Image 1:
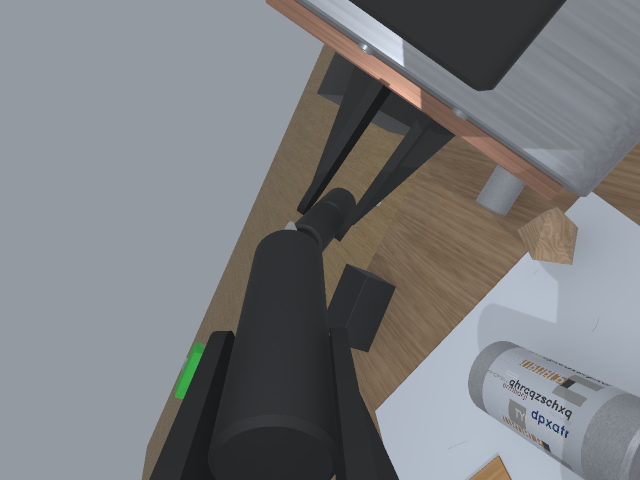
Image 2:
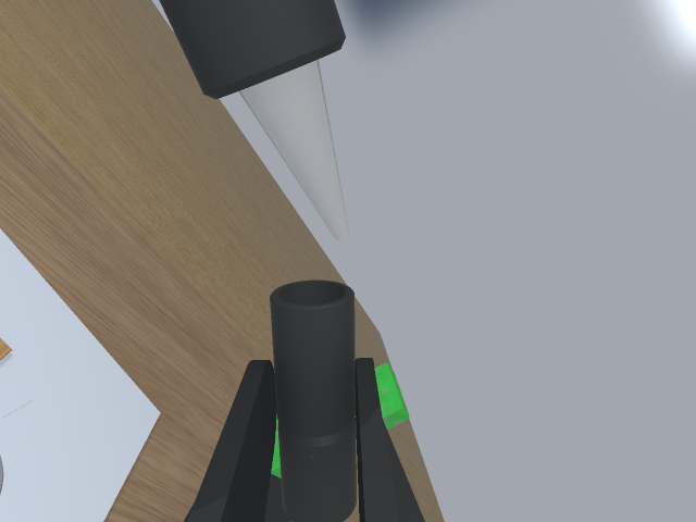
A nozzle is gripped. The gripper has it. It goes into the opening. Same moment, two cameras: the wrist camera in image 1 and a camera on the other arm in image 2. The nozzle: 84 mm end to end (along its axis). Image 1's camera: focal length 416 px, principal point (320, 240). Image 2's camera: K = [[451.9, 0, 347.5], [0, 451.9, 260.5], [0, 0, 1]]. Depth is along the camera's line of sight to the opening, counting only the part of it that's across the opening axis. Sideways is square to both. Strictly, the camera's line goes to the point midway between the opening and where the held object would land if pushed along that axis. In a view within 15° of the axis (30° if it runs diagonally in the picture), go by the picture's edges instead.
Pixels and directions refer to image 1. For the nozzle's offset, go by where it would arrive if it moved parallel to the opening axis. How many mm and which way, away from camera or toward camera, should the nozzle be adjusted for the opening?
10 mm away from the camera.
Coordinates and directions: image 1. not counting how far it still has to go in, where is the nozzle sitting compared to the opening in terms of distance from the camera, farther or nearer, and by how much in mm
nearer, 10 mm
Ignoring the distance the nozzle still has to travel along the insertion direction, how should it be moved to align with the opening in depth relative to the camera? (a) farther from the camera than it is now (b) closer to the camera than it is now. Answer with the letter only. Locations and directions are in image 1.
a
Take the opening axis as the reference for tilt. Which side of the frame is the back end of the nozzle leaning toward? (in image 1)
Right
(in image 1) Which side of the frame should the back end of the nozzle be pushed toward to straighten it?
Left
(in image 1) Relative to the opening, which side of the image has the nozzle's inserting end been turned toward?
Left
